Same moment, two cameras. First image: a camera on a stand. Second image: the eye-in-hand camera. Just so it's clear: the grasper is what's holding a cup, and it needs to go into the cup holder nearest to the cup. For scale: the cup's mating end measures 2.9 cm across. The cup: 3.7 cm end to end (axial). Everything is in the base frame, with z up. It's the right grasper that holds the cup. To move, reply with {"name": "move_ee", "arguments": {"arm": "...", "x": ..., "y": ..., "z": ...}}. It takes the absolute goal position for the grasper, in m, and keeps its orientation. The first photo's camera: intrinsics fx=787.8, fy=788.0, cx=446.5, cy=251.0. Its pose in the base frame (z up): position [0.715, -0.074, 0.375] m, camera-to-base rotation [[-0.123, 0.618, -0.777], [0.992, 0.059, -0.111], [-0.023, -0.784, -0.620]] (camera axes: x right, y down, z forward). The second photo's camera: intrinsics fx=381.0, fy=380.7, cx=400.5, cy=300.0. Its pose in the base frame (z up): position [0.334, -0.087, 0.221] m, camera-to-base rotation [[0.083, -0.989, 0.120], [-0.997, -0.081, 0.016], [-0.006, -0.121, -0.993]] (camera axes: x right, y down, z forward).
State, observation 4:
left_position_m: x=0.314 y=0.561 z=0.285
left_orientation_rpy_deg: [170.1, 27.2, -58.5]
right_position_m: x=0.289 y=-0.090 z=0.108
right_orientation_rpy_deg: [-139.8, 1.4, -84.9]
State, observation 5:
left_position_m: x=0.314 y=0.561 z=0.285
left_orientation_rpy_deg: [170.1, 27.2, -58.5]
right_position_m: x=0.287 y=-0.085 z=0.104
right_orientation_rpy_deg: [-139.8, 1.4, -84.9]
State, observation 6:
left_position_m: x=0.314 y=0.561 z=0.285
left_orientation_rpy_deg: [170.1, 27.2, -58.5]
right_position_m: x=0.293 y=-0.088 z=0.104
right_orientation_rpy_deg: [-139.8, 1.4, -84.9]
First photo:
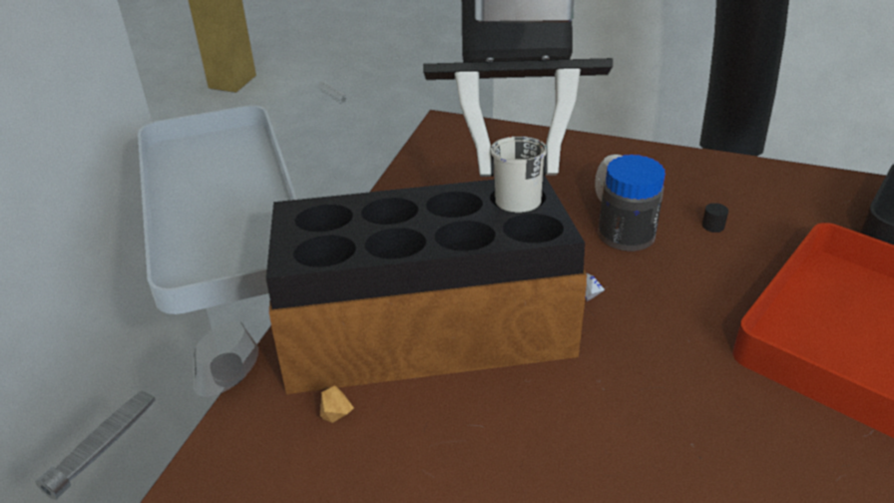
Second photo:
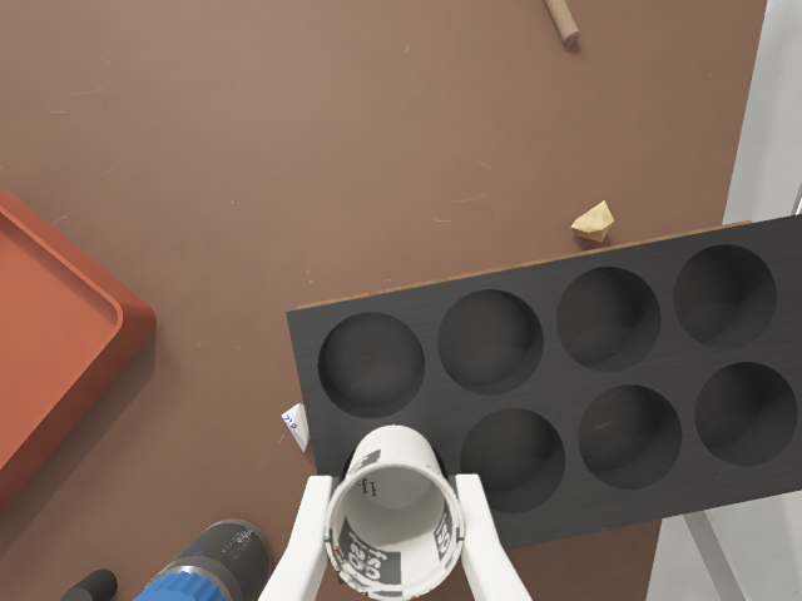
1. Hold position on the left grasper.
{"name": "move_ee", "arguments": {"arm": "left", "x": 0.314, "y": 0.561, "z": 0.285}}
